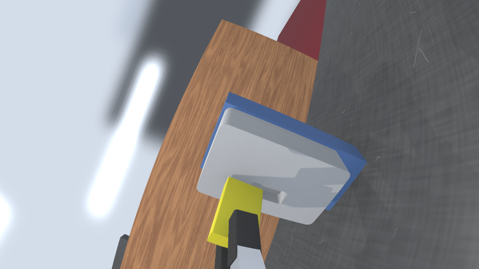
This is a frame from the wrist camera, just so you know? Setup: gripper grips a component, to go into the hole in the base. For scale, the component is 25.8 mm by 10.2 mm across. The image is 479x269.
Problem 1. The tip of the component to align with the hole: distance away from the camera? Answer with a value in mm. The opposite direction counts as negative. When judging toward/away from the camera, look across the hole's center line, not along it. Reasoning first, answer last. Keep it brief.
Tip at (243, 188), hole at (267, 193)
Gap along the axis ≈ 3.4 mm
Pushed straight in, it lands at (243, 185)
Its miss has a component of 9.0 px toward the camera
Scale that way ≈ 1.06 px/mm
Offset = 9.0 / 1.06 = 8.5 mm
Answer: 8.5
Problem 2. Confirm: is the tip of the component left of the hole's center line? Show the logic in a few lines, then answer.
Tip at (243, 188), hole at (267, 193)
Gap along the axis ≈ 3.4 mm
Pushed straight in, it lands at (243, 185)
Its miss has a component of 23.4 px left
Scale that way ≈ 1.4 px/mm
Offset = 23.4 / 1.4 = 16.7 mm
Answer: Yes
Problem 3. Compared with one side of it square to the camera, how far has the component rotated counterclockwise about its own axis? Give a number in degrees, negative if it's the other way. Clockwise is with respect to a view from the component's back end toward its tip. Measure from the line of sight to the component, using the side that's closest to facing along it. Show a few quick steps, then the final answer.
Across its tip, its midline runs from (226, 181) to (260, 194)
Square to the camera, that would run from (225, 184) to (261, 191)
So it's rolled about 14° clockwise
Answer: -14
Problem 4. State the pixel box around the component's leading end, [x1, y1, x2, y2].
[223, 176, 263, 199]
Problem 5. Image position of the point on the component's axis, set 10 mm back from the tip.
(241, 198)
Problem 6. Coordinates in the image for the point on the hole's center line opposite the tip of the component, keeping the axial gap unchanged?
(267, 196)
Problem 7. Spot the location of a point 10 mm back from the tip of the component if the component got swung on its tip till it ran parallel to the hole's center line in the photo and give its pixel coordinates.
(243, 197)
